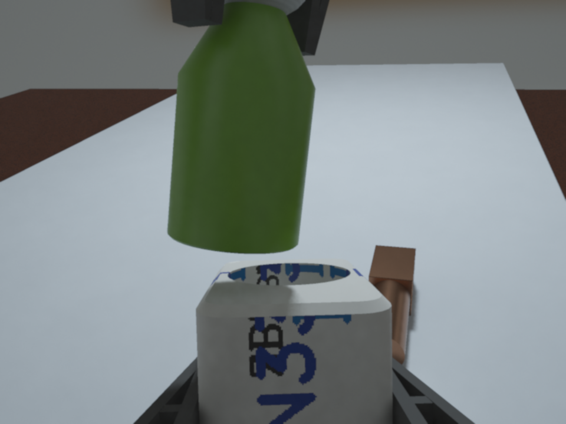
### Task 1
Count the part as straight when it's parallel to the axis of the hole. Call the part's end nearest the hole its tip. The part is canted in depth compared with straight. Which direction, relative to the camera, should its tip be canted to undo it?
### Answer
Toward the camera
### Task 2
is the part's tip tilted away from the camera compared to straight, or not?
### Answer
yes
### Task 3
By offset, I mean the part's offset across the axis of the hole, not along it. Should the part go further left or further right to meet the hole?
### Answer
right
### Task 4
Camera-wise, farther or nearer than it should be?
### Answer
Nearer
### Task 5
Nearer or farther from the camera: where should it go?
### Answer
farther
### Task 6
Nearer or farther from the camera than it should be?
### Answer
nearer
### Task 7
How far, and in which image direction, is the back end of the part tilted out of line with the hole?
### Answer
7° to the right
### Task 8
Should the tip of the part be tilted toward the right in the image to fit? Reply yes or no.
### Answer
yes
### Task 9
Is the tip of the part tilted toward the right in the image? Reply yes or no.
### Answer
no
